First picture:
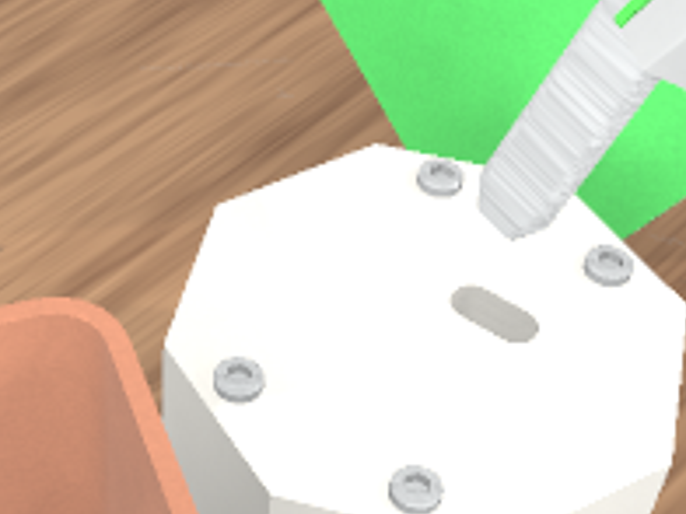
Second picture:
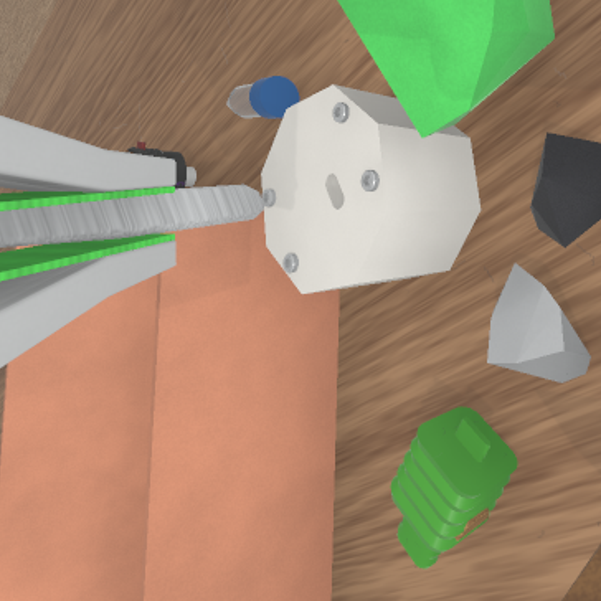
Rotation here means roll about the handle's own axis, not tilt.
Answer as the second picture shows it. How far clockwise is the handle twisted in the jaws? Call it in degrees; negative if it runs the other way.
-26
